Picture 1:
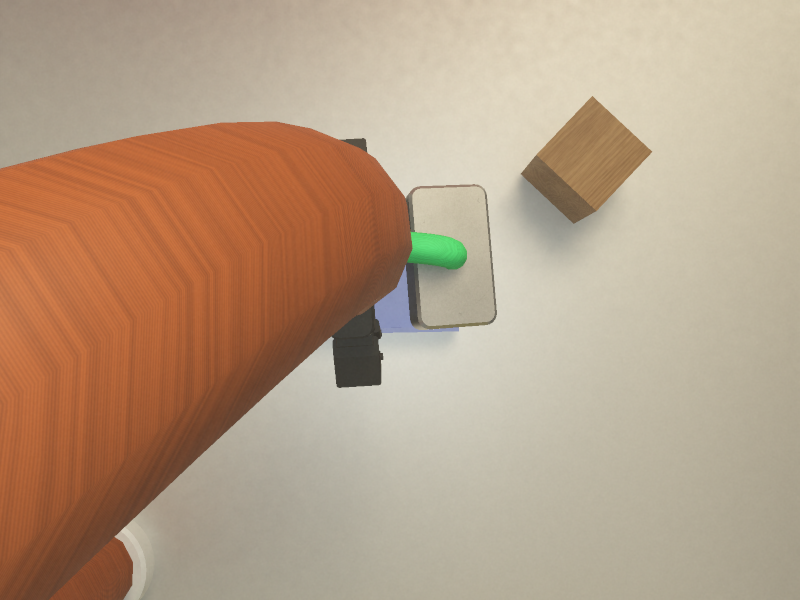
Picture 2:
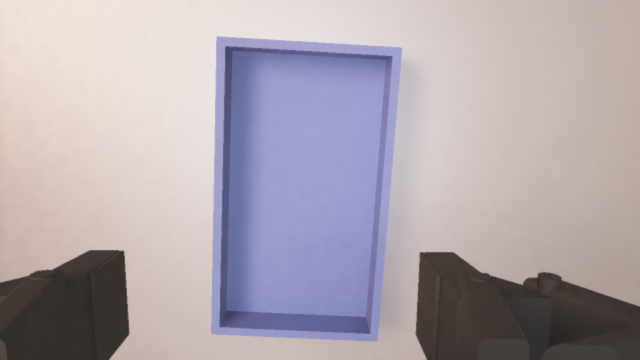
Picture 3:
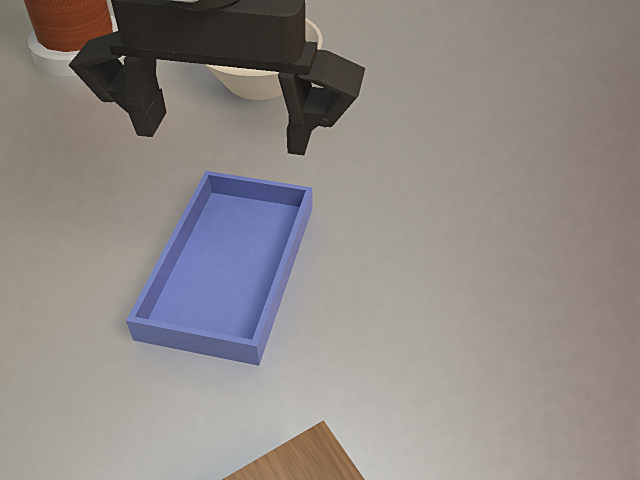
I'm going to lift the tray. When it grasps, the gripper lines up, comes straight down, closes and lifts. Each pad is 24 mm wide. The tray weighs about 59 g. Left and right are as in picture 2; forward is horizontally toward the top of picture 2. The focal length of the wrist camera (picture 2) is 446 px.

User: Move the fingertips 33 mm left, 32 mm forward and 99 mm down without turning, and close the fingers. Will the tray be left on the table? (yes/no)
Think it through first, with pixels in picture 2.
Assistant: Open fingertips: (137, 143) and (301, 144)
Their height above the table: 13 mm
Way in: clear.
The fingers overlap it by 8 mm from their tips.
Width at the pads: 4 mm
Once gripped, the pads press on it head-on.
Weight: about 59 g
Center of mass: (302, 192), 45 mm horizontally from the middle of where it's gripped
The pads can hold that.
Answer: no

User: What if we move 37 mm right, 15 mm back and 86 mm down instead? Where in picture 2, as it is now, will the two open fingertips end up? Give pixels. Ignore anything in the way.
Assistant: (285, 246) and (452, 247)

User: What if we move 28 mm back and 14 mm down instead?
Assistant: (152, 358) and (403, 358)

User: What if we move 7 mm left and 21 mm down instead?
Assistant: (132, 265) and (380, 266)
